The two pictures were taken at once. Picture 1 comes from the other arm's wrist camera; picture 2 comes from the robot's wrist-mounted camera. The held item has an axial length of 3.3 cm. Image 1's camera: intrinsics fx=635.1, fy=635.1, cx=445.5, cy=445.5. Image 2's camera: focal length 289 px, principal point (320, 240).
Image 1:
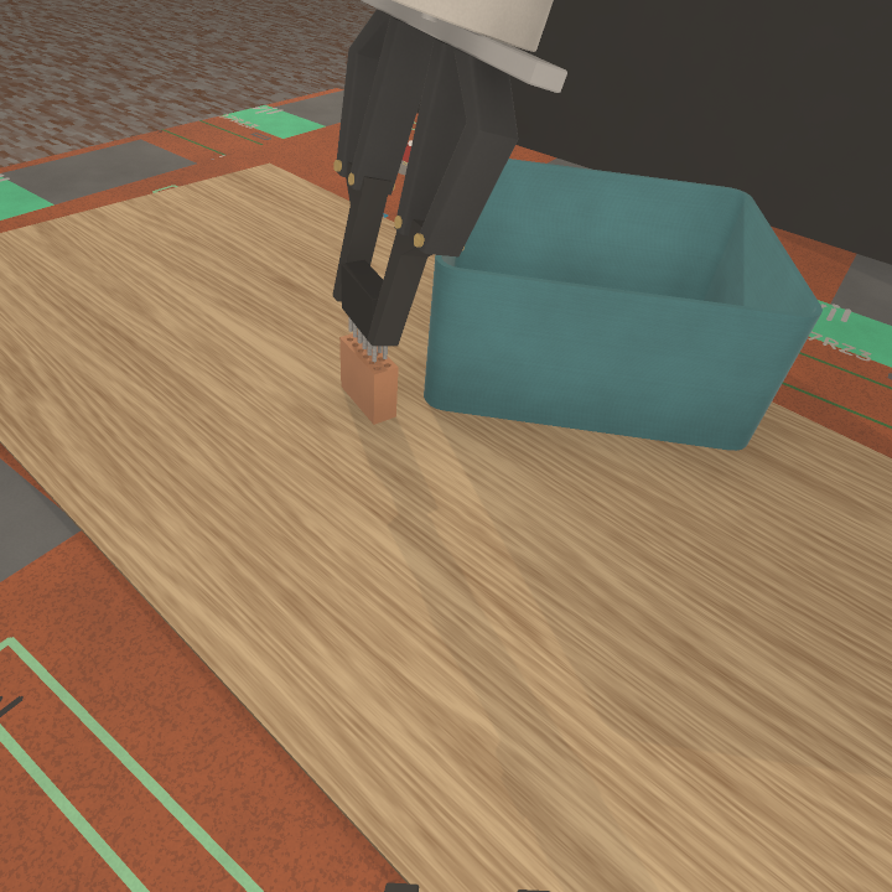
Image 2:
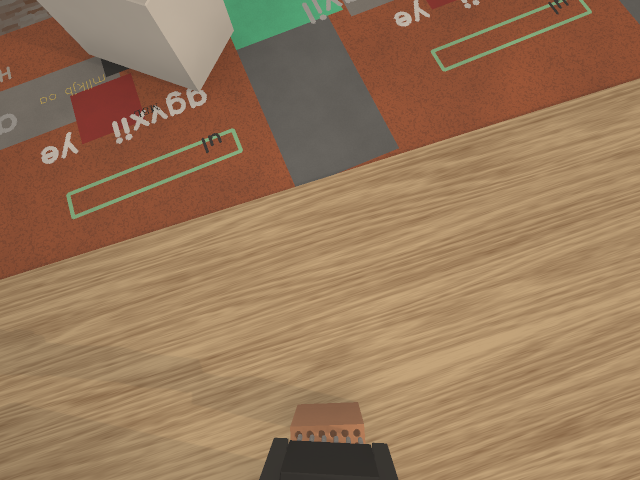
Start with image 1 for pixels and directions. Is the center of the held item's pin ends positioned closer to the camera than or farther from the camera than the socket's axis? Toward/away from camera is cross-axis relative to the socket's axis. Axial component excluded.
Farther

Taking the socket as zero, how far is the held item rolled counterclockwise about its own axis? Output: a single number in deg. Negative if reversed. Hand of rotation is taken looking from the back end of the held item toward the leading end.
-4

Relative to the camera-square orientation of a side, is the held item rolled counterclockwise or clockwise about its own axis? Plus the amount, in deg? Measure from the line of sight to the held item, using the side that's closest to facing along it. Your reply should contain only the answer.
25° counterclockwise

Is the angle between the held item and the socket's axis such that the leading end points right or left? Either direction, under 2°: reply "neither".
neither
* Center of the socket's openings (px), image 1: (368, 351)
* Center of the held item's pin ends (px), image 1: (367, 344)
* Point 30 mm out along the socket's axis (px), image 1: (368, 292)
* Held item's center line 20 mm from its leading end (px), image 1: (368, 305)
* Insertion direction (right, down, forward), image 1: [-0.09, 0.73, 0.68]
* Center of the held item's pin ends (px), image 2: (329, 444)
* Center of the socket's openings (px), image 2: (327, 440)
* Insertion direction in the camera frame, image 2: [0.04, 0.22, 0.98]
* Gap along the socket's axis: 3.5 mm
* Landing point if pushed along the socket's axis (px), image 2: (330, 441)
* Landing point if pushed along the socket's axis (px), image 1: (367, 350)

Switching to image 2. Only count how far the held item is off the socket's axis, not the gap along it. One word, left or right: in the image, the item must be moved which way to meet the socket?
left

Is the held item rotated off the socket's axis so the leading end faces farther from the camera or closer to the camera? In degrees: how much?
1° closer
